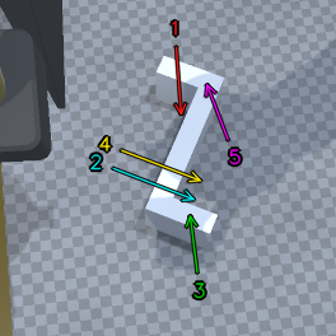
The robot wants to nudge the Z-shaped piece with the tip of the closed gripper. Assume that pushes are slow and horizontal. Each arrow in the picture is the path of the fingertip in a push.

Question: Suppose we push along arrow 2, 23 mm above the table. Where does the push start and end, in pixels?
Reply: From (112, 168) to (193, 199)

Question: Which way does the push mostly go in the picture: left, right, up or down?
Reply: right

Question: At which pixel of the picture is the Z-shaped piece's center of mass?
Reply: (184, 152)

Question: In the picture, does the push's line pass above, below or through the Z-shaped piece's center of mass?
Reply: Below it

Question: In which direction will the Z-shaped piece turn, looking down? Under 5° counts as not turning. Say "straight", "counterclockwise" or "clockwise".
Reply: counterclockwise
